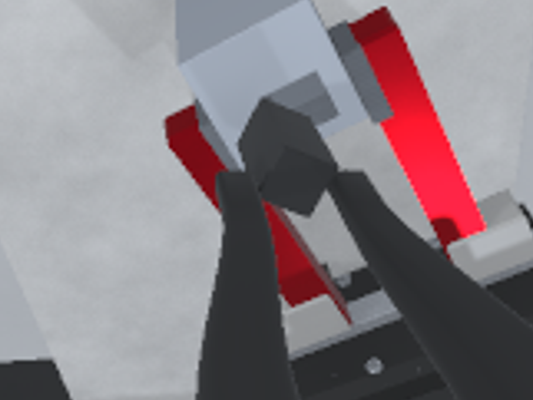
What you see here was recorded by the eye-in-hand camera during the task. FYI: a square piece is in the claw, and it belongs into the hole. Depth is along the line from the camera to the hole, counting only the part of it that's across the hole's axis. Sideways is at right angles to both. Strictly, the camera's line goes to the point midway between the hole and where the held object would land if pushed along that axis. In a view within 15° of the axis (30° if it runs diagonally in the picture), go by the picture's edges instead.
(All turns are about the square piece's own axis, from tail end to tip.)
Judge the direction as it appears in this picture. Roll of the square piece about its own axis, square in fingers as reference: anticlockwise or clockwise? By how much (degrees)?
23° clockwise
